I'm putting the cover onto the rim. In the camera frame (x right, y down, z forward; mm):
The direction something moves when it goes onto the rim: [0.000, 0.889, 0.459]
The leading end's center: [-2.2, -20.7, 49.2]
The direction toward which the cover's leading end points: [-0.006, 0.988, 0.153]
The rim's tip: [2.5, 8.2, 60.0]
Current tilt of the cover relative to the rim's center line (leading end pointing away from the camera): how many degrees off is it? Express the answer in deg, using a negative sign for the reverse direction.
-19
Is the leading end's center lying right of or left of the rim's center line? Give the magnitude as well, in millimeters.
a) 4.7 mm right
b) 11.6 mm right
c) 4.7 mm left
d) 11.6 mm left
c
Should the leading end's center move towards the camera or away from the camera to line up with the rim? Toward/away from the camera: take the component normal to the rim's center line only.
Towards
